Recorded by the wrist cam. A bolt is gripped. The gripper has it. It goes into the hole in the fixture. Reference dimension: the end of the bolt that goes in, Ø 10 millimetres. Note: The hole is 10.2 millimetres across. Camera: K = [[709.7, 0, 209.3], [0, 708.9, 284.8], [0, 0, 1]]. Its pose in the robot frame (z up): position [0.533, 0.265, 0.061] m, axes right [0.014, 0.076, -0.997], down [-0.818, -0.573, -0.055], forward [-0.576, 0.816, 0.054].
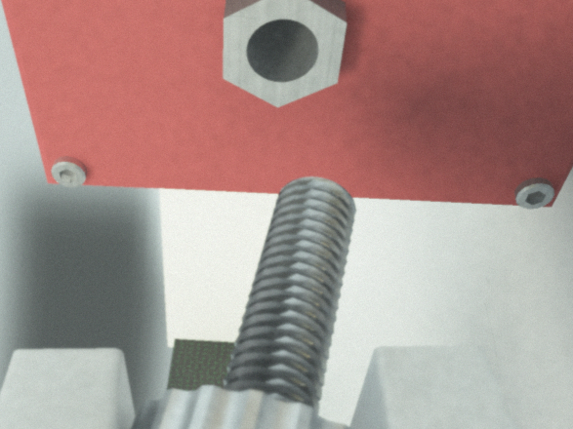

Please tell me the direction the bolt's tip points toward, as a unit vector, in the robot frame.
[0.29, 0.94, -0.18]
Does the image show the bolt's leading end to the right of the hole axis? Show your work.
Tip at (316, 204), hole at (282, 51)
Gap along the axis ≈ 26.6 mm
Pushed straight in, it lands at (313, 74)
Its miss has a component of 31.0 px to the right
Scale that way ≈ 7.03 px/mm
Offset = 31.0 / 7.03 = 4.4 mm
So: Yes
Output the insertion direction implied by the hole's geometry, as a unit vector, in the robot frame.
[0.29, 0.96, 0.00]
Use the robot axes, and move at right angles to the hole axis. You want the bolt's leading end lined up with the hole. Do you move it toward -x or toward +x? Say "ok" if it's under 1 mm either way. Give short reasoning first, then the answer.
Move to the right ≈ -4.4 mm, along [0.08, -0.03, -1.00]
Move away from the viewer ≈ -3.9 mm, along [-0.95, 0.29, -0.09]
x: -4.4 × 0.08 + -3.9 × -0.95 = 3.4 mm
So: +x
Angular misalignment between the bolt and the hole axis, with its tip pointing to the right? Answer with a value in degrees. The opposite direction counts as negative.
10
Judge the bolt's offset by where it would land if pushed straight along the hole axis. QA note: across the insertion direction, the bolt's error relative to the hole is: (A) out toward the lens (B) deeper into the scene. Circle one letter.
B
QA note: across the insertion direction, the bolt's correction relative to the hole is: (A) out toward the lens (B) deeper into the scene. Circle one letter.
A
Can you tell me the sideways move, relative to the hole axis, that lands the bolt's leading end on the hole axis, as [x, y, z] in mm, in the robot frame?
[3.4, -1.0, 4.7]
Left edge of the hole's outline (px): (246, 53)
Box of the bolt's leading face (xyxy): [277, 175, 355, 231]
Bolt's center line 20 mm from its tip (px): (284, 336)
